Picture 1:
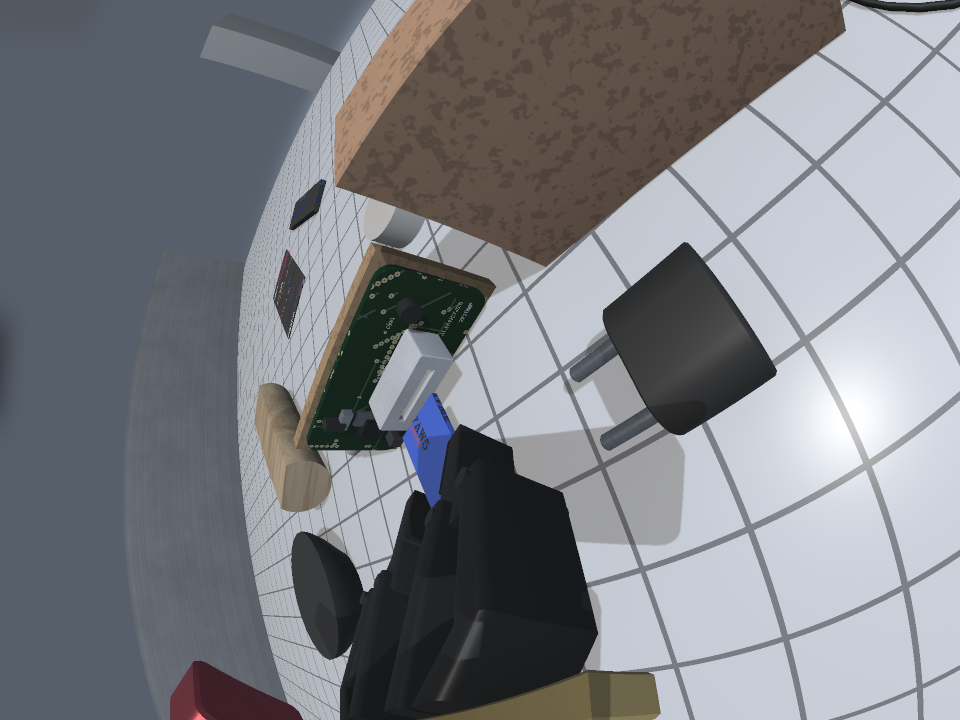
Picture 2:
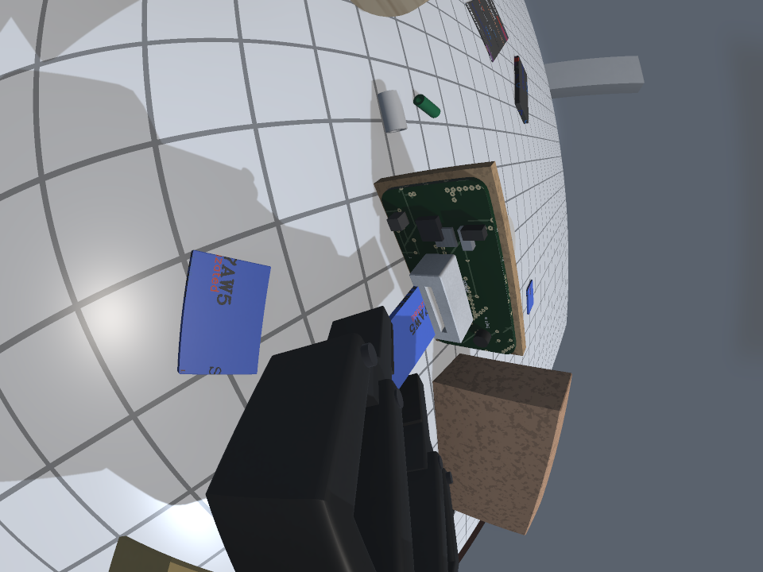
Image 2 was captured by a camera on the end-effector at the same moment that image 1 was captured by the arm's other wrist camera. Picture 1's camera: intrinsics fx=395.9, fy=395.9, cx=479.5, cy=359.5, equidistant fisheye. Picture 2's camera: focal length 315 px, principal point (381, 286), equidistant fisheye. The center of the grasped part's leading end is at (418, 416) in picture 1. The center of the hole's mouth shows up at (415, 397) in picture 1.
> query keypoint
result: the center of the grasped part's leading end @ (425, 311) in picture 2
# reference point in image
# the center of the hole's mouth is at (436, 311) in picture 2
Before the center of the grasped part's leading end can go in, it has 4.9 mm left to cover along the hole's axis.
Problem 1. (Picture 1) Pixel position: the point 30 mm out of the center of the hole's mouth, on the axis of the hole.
(451, 467)
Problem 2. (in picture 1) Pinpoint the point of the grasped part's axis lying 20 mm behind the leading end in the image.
(439, 464)
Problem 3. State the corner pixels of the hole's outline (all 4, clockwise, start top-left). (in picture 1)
(427, 370), (434, 371), (404, 420), (398, 420)
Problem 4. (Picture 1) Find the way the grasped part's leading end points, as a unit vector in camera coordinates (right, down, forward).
[-0.41, -0.69, 0.60]
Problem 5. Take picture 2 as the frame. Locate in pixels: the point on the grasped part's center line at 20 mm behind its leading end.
(398, 347)
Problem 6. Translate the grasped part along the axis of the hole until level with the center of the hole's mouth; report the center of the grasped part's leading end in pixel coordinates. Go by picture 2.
(430, 302)
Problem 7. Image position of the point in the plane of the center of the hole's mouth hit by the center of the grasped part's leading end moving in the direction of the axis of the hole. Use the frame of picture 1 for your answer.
(413, 405)
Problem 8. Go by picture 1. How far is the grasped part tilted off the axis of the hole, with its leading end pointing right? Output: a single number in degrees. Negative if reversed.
3
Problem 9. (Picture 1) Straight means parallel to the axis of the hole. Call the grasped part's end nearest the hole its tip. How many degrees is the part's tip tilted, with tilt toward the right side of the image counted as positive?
3°
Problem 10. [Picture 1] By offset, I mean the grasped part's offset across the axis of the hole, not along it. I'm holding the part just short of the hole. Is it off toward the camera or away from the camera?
It's off away from the camera.
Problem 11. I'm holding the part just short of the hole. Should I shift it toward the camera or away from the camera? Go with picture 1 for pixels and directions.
I should shift it toward the camera.
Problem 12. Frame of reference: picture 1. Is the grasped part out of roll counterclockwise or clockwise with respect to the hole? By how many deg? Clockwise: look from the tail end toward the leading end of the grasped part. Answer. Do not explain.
counterclockwise, 1°
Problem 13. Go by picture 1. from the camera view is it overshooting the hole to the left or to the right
to the left
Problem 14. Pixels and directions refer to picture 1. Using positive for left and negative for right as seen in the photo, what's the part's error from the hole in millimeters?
+2 mm
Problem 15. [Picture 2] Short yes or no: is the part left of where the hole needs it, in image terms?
Yes
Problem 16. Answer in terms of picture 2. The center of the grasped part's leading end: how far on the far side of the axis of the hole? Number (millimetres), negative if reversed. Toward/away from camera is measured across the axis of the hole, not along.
-3
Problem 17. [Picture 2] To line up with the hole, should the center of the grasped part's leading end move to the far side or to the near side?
far side
